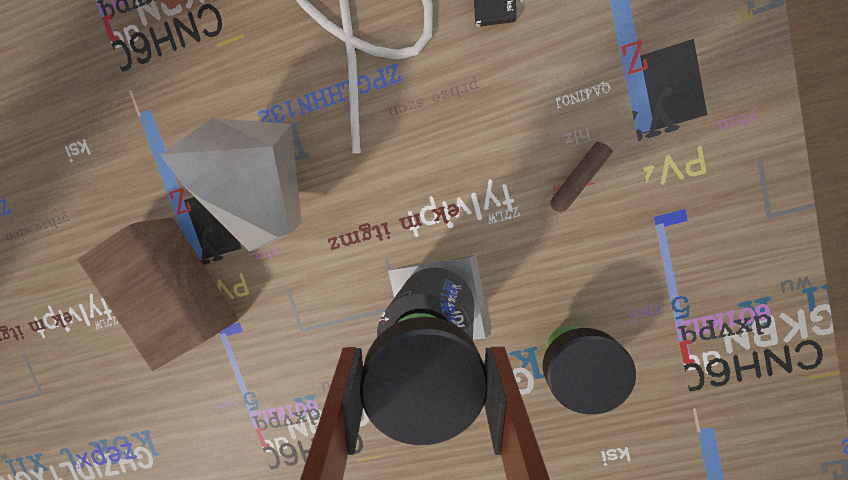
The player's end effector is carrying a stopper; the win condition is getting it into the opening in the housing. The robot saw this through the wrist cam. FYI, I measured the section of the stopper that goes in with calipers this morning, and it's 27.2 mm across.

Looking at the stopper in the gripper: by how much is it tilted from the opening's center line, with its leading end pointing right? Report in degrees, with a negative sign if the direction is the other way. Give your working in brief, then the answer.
Leading end at (419, 343)
20 mm back along its center line: (423, 375)
If it were straight, that would be at (407, 374)
The difference has a component of 14.9 px right
At about 3.2 px/mm, that's 14.9 / 3.2 = 4.7 mm
Its back end leans asin(4.7 / 20) = 14° that way, so its leading end points left
So: -14
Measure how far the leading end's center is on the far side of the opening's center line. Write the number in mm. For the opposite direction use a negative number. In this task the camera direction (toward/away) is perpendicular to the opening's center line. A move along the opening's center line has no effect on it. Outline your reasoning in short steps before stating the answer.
Leading end at (419, 343), opening at (423, 340)
Gap along the axis ≈ 12.3 mm
Pushed straight in, it lands at (424, 328)
Its miss has a component of 11.5 px closer to the camera
Scale that way ≈ 2.22 px/mm
Offset = 11.5 / 2.22 = 5.2 mm
So: -5.2
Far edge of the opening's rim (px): (413, 368)
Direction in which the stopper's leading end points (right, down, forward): [-0.06, -0.17, 0.98]
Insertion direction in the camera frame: [0.18, -0.16, 0.97]
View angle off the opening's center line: 29°
